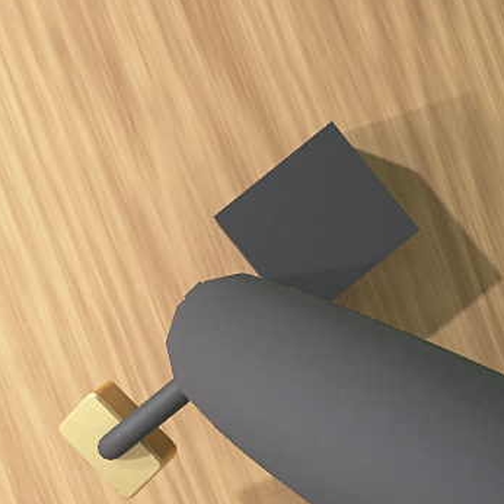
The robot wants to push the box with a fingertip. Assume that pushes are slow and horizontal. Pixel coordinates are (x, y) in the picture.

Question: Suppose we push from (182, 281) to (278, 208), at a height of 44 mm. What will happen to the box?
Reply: It slides, and turns clockwise by about 20° (seen from above).
